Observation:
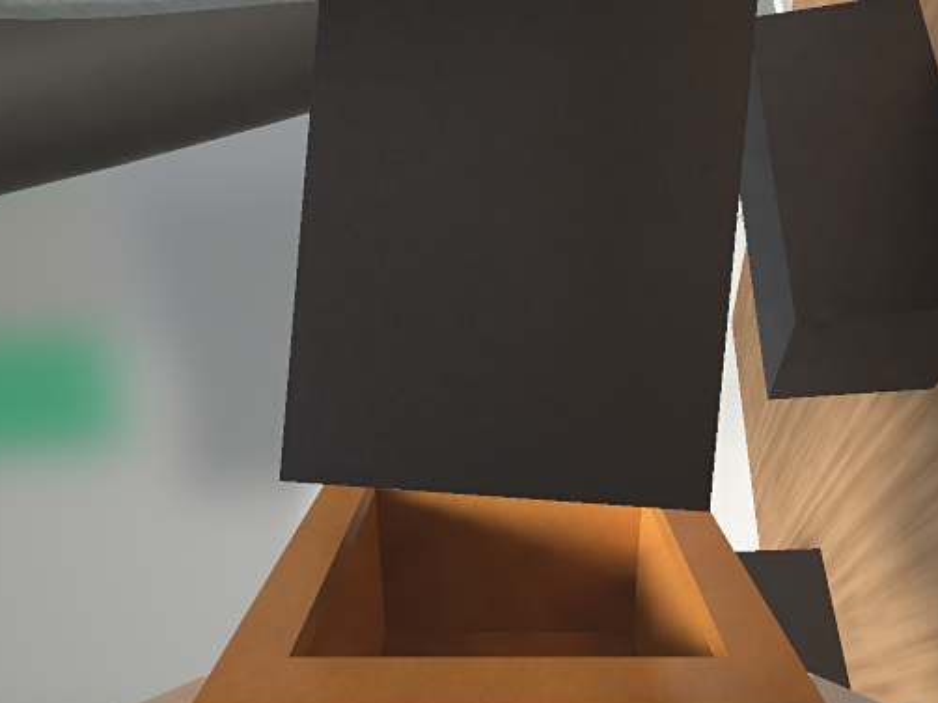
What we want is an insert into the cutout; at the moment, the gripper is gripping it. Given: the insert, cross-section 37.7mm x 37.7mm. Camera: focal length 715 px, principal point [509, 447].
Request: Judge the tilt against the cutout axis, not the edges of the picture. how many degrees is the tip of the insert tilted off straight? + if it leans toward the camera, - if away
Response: +20°
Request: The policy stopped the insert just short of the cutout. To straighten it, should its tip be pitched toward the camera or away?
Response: Its tip should be pitched away from the camera.
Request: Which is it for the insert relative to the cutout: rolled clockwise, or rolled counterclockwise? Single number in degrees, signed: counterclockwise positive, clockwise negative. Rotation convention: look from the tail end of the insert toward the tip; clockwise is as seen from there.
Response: 10
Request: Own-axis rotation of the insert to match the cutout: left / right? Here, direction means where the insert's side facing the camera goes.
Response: left
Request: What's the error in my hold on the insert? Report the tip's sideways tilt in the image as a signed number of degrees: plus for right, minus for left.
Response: -6°
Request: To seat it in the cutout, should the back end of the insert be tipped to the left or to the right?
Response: left
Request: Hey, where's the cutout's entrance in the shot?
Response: [509, 549]
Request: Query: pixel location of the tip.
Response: [476, 480]
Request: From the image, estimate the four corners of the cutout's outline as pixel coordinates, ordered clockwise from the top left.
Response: [374, 484], [643, 484], [716, 650], [302, 650]
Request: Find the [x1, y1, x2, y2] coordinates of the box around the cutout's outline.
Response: [302, 484, 716, 650]
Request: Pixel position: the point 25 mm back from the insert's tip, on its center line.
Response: [495, 257]
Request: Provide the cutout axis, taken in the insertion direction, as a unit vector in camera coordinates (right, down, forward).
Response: [0.00, 0.94, 0.35]
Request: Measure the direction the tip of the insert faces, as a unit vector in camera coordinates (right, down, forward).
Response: [-0.09, 1.00, 0.02]
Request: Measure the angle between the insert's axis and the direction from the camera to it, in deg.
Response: 86
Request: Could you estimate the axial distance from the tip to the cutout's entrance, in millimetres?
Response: 8.9
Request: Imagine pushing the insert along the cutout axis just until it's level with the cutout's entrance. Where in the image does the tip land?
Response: [477, 550]
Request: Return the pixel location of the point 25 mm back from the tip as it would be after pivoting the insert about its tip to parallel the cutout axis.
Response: [472, 249]
